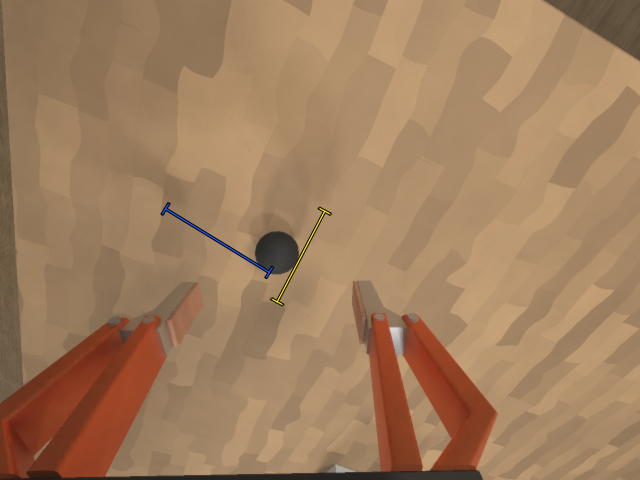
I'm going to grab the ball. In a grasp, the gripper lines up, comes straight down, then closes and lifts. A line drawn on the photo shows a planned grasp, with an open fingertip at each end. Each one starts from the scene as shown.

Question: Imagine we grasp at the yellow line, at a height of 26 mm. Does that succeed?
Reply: No

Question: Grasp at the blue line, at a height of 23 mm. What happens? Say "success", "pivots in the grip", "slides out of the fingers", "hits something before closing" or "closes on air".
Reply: hits something before closing
